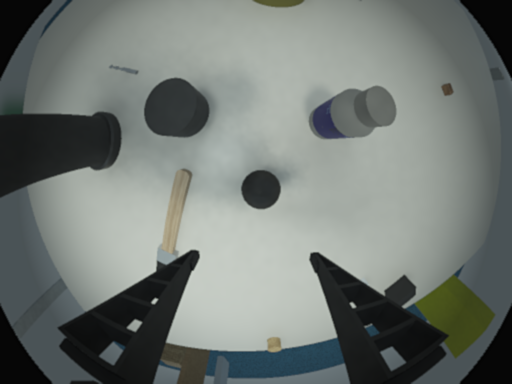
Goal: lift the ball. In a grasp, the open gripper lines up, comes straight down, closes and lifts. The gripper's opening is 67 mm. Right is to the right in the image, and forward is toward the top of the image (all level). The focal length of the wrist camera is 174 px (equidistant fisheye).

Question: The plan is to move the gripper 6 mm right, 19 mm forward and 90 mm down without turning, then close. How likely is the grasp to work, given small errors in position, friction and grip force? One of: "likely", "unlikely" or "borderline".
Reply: borderline

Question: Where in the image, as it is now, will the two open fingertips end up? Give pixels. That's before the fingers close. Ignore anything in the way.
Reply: (229, 188) and (292, 190)

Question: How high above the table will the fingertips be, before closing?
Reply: 26 mm
